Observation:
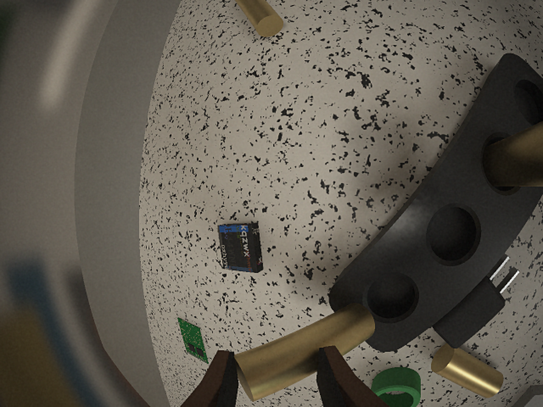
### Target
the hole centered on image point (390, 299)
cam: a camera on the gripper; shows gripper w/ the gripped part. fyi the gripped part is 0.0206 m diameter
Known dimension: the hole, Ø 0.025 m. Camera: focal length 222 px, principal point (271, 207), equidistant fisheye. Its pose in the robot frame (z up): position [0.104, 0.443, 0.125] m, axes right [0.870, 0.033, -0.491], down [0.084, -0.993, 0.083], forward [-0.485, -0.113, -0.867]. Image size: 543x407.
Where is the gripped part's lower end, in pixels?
(359, 321)
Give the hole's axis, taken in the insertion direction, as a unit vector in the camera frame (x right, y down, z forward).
[0.49, -0.08, 0.87]
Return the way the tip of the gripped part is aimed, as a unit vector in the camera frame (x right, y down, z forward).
[0.88, -0.13, 0.46]
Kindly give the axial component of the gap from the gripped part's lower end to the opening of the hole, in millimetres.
5.7
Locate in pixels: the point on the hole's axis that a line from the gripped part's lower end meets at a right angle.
(390, 304)
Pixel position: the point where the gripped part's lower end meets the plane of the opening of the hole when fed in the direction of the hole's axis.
(360, 315)
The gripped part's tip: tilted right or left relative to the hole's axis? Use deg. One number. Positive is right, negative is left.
+32
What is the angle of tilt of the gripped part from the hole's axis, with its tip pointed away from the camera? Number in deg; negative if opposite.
-5
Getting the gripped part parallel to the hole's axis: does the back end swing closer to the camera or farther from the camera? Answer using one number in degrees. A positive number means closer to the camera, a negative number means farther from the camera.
+5
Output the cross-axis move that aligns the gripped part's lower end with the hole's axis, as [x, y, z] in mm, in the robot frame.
[13.3, 12.1, 0.0]
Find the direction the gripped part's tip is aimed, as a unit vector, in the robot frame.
[0.53, 0.11, -0.84]
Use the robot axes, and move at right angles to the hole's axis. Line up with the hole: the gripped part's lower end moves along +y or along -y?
+y
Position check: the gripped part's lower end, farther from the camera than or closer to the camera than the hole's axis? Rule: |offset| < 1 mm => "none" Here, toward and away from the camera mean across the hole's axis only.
farther
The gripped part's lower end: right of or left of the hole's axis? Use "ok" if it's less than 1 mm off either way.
left
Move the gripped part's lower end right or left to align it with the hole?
right
